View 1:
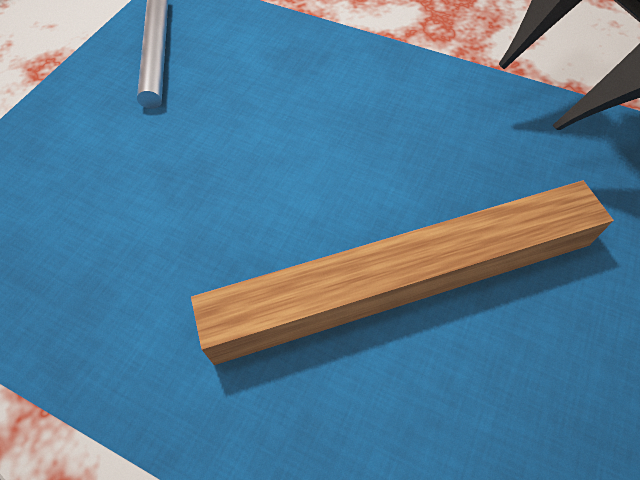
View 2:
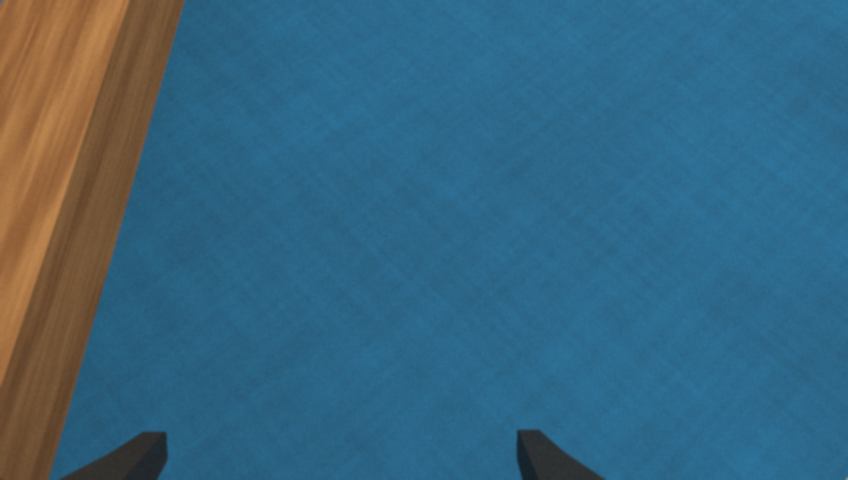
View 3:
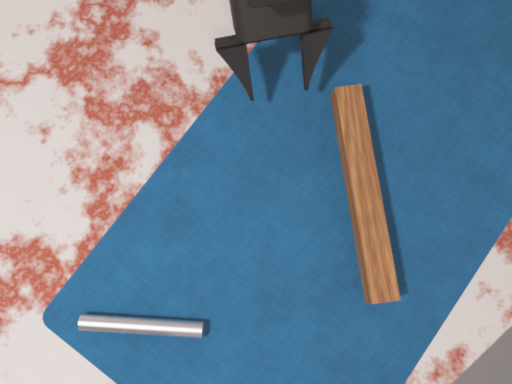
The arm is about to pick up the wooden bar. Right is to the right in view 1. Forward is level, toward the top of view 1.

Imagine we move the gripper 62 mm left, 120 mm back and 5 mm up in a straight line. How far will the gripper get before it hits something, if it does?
All the way
